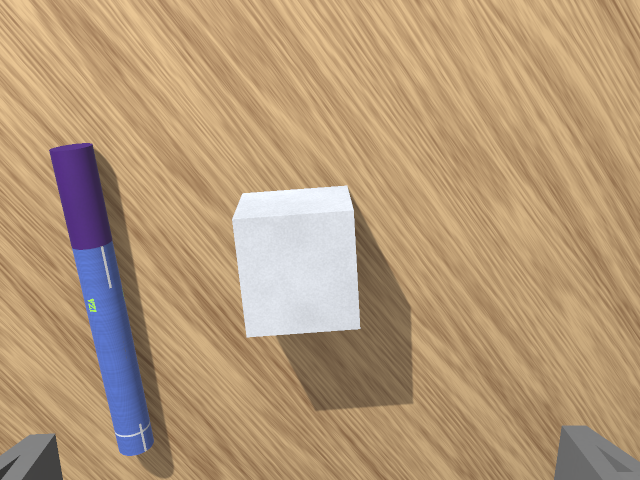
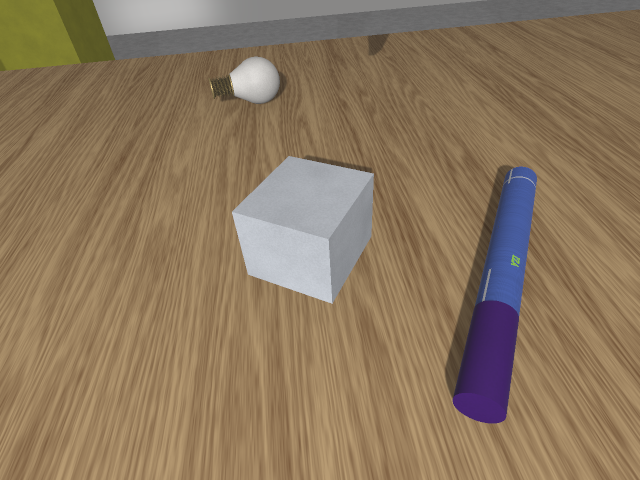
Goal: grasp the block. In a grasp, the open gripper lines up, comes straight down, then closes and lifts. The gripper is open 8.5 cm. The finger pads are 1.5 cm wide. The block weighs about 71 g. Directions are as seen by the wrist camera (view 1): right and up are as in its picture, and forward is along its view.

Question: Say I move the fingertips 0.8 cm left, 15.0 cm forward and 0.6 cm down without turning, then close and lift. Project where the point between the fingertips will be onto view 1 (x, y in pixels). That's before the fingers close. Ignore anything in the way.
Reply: (297, 347)

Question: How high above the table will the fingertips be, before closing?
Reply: 2.2 cm

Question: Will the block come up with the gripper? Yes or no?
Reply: No
